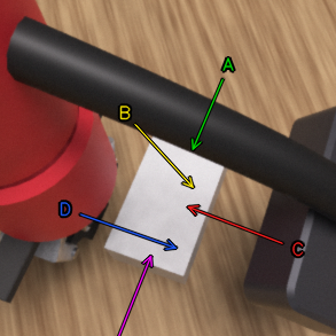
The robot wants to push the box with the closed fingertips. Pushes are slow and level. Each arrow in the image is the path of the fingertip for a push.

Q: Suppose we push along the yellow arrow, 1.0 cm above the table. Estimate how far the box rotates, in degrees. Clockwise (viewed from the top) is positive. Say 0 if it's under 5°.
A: 27
